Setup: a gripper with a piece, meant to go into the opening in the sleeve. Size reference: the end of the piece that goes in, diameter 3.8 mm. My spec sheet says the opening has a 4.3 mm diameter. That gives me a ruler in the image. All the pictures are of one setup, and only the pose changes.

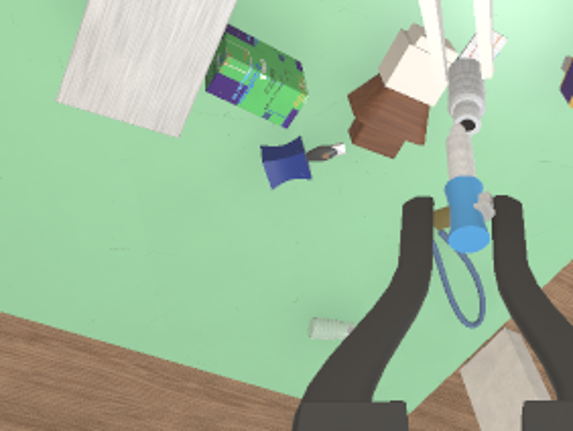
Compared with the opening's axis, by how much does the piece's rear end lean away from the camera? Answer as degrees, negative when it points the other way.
-0.1
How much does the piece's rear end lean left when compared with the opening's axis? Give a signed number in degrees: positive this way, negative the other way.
-3.9
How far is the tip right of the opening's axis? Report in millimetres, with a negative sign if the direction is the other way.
-2.6
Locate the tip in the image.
[457, 126]
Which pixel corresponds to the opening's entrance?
[467, 125]
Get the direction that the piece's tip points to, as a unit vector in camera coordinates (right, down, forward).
[-0.06, -0.70, 0.71]

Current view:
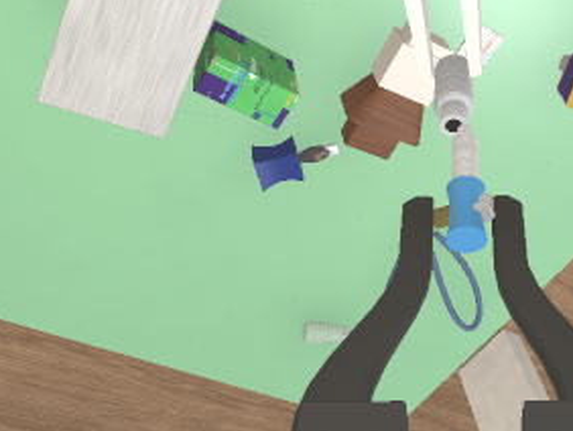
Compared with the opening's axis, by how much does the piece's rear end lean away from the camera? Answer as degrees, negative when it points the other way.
0.0
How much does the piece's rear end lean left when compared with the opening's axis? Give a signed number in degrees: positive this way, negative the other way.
0.0
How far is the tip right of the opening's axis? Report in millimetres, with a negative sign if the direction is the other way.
2.7
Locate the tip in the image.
[464, 126]
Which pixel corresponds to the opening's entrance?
[453, 125]
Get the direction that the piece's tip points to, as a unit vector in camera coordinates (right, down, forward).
[0.01, -0.70, 0.71]
